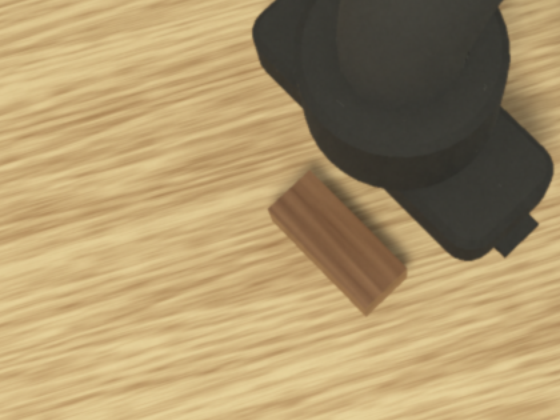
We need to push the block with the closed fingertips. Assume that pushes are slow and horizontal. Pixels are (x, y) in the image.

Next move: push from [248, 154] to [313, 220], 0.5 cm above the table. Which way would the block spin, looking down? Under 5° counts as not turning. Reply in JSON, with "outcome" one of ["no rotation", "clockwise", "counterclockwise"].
{"outcome": "no rotation"}
